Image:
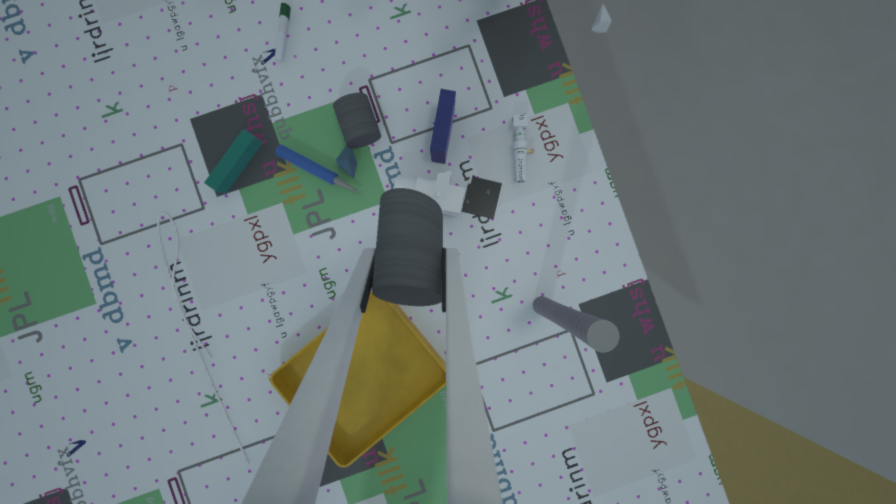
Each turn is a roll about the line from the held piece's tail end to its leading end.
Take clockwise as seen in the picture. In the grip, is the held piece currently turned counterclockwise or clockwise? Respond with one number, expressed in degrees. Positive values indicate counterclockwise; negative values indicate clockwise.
+24
